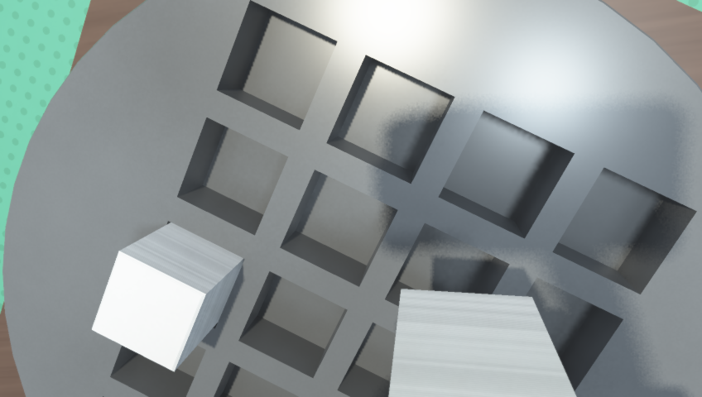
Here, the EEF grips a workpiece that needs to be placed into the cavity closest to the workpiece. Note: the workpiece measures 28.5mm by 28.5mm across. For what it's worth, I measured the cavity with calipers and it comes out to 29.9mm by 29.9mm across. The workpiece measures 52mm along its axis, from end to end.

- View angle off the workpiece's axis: 30°

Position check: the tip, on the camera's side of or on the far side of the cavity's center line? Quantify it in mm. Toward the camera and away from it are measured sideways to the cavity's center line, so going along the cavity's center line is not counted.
Camera's side, 4.0 mm

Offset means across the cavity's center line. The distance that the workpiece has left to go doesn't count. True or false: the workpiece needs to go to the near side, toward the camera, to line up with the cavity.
False
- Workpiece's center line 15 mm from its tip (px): (466, 387)
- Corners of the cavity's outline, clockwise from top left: (424, 222), (509, 264), (465, 339), (384, 299)
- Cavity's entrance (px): (445, 282)
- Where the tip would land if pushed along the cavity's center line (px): (453, 270)

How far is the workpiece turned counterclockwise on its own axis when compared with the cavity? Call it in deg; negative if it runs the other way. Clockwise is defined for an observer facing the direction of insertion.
24

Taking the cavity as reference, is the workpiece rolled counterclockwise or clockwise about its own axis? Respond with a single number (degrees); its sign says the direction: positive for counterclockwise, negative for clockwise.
24

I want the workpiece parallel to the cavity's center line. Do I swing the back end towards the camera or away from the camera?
Towards

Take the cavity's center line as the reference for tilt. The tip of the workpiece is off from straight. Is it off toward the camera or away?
toward

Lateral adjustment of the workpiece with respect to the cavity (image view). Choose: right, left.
Left

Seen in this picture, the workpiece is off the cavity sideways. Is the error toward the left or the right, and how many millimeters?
Toward the right, 2.8 mm

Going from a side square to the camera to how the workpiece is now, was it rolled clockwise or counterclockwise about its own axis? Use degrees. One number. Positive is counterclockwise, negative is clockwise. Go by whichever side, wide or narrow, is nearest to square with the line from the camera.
-9
